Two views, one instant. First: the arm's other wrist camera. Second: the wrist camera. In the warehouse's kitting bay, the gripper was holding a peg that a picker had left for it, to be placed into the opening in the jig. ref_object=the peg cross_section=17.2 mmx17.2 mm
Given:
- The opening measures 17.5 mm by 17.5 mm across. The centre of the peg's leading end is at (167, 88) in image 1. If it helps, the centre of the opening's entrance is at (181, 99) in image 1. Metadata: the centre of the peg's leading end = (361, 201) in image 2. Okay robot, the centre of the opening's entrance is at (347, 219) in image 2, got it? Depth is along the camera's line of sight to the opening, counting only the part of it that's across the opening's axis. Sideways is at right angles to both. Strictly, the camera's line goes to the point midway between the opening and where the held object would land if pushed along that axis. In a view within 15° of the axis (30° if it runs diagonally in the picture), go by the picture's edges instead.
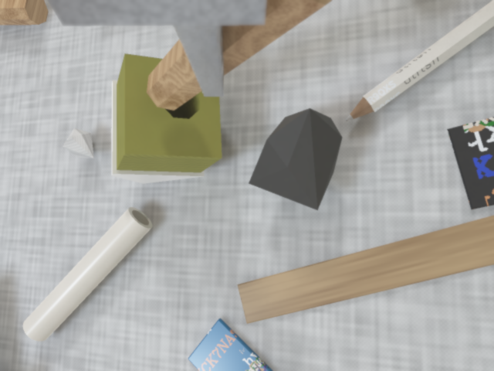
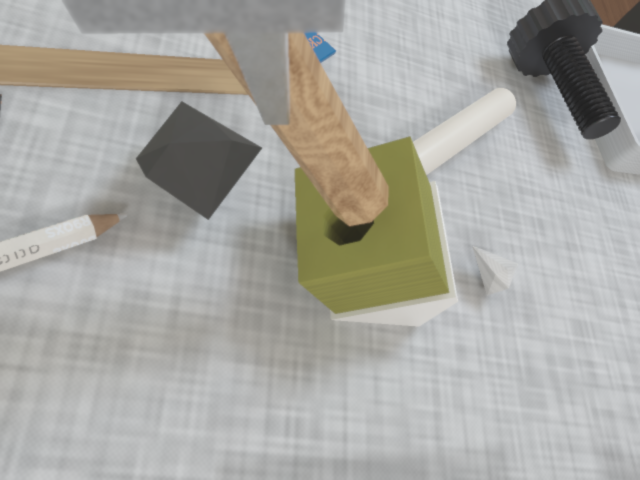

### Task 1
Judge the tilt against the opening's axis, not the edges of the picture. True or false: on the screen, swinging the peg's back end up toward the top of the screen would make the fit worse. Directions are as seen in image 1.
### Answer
False
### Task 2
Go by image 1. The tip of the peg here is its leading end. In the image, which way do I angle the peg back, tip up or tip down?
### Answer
Tip down
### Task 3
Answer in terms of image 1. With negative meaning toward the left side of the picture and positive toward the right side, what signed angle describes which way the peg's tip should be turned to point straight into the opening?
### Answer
+3°
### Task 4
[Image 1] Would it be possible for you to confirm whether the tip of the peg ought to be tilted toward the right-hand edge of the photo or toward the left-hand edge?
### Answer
It ought to be tilted toward the right-hand edge.
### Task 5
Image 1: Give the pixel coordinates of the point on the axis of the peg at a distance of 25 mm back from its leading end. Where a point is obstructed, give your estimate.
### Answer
(185, 72)
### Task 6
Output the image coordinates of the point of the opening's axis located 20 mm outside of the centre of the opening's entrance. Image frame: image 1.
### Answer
(192, 82)
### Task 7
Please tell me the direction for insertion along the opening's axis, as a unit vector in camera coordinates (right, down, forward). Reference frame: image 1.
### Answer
[-0.39, 0.17, 0.91]
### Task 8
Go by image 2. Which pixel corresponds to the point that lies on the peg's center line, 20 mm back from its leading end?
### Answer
(335, 160)
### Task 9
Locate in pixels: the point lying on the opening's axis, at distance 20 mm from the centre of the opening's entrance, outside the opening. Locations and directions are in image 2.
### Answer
(325, 190)
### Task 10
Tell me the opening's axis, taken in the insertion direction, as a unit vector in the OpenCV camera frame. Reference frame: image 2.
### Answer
[0.37, 0.41, 0.83]
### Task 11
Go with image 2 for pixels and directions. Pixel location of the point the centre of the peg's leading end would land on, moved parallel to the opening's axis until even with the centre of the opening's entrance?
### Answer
(371, 215)
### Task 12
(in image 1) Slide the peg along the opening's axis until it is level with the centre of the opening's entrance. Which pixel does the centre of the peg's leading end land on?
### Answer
(163, 97)
